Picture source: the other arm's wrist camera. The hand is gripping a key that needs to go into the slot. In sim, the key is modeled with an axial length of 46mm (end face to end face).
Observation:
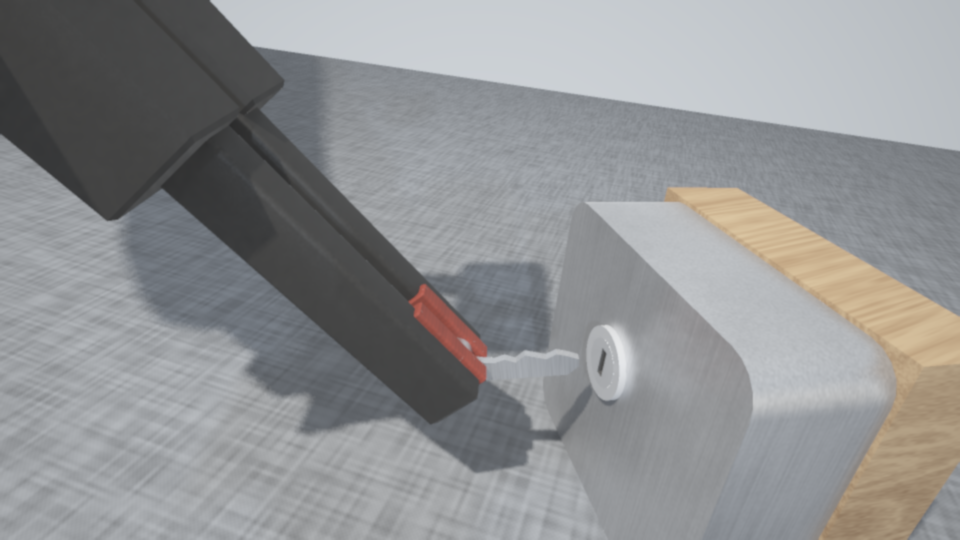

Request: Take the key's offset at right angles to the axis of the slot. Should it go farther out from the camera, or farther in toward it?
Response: Farther out from the camera, 1.5 mm.
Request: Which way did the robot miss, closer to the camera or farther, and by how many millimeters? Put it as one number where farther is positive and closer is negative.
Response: -1.5 mm
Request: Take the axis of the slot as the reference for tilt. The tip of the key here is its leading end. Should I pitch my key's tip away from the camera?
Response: Yes.
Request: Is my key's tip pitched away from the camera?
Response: No.
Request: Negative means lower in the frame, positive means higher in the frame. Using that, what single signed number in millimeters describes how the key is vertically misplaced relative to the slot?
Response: +1.1 mm
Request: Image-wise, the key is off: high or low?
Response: High
